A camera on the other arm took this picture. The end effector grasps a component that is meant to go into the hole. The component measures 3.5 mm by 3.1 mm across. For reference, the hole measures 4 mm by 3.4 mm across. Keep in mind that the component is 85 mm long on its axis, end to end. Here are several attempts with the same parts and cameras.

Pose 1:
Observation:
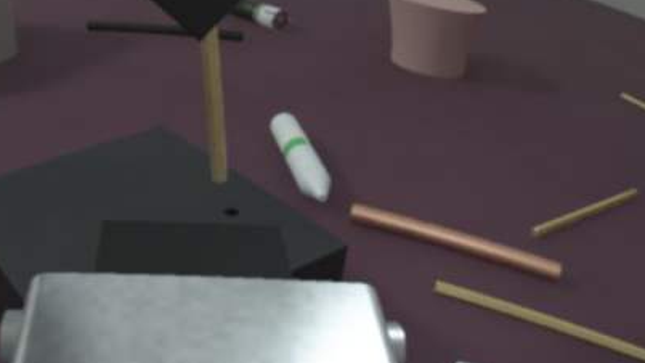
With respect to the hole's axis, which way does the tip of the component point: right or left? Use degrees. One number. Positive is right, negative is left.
4
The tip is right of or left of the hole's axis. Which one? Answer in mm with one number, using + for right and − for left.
-3
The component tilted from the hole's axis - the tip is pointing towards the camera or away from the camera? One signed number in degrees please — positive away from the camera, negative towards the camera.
3

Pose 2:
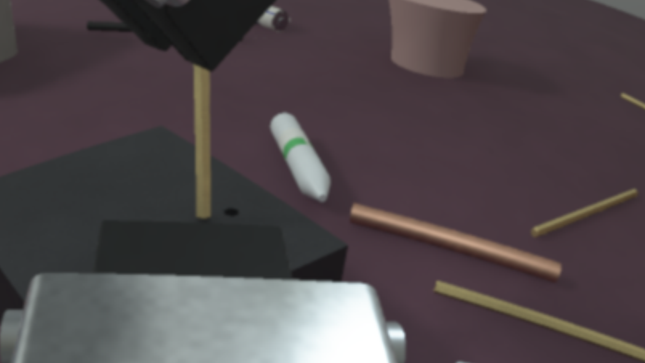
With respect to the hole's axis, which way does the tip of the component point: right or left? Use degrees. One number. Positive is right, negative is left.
2
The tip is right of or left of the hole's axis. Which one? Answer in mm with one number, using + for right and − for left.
-6
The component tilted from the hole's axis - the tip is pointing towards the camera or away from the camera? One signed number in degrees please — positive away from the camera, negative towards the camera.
-16

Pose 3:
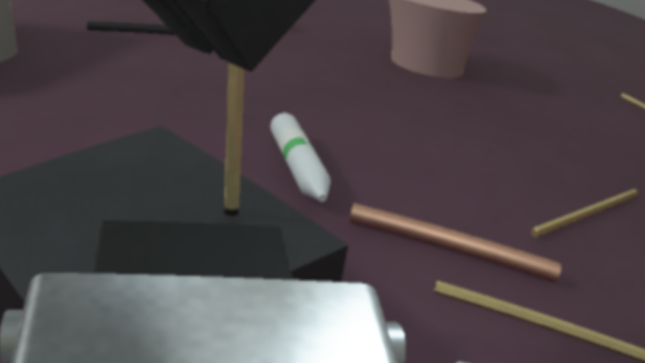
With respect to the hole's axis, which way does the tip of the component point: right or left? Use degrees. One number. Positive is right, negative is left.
0
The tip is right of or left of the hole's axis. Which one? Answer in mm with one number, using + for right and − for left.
0
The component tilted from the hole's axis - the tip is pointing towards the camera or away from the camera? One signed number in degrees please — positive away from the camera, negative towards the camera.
0

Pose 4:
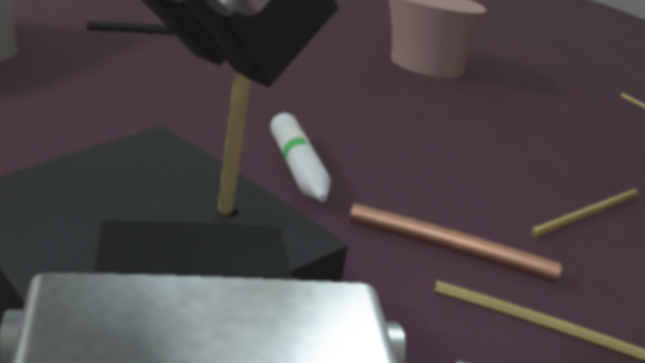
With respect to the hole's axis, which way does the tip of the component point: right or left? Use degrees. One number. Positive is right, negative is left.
-5
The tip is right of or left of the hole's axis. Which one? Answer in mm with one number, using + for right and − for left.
-1
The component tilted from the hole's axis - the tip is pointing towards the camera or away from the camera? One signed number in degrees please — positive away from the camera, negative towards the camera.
4

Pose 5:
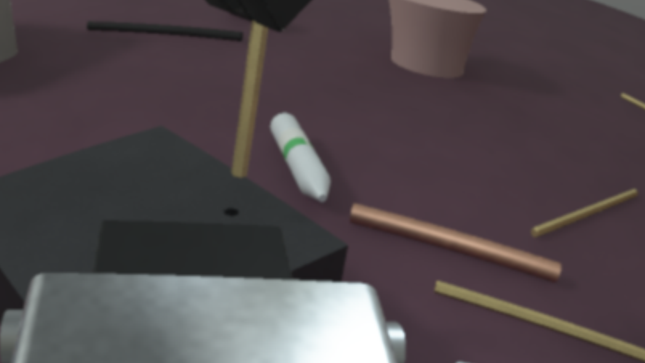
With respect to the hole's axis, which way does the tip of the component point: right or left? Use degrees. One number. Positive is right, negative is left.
-5
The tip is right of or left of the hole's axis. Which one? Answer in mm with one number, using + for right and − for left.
1
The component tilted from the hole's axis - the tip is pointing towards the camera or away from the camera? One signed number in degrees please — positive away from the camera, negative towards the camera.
-6

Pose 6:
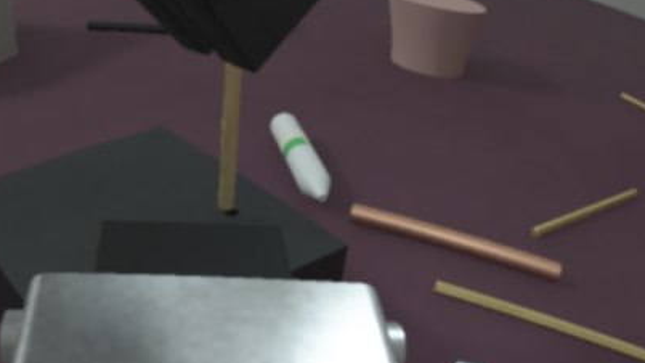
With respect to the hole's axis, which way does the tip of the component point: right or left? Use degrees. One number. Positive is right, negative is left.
-1
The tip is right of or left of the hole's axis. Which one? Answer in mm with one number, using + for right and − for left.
-1
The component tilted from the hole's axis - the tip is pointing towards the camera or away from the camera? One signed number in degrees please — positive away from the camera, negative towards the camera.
2

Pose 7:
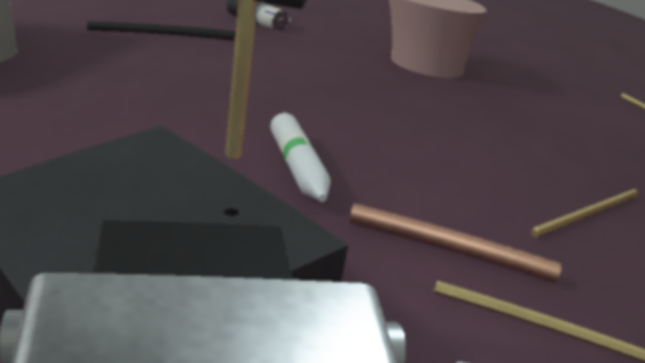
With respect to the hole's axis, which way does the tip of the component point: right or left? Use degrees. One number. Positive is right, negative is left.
-3
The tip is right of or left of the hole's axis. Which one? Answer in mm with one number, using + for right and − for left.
0
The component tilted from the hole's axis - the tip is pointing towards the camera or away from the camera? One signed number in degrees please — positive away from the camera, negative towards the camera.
4

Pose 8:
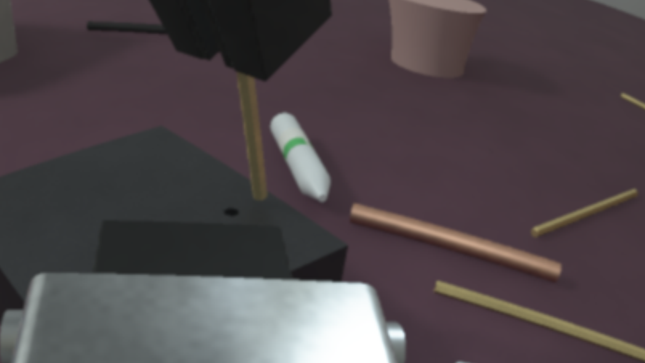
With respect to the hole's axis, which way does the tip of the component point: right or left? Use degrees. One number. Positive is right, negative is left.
7
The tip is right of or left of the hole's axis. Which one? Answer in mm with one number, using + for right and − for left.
6
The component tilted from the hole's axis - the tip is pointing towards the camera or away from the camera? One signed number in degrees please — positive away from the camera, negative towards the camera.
15
